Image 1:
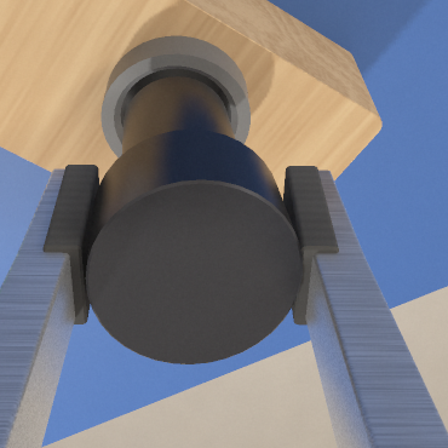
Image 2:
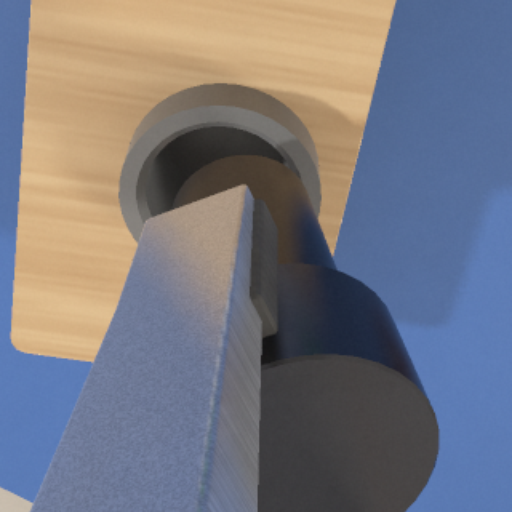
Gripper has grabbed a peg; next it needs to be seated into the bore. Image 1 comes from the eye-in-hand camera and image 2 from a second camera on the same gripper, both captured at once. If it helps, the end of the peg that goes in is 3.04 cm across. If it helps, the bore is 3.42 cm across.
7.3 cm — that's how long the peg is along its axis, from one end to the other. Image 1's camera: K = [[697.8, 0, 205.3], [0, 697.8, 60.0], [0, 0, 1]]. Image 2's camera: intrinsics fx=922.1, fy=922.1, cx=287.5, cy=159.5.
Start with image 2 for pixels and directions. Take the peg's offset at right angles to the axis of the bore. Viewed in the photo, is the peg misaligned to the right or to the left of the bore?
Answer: Right

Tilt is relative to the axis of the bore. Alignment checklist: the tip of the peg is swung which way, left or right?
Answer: left

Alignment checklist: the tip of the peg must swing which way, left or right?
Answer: right

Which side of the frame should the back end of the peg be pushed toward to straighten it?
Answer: Left

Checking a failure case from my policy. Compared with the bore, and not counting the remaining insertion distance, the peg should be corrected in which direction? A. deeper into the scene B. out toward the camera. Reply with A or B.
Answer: A

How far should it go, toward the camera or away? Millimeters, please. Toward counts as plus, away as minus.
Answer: -2 mm
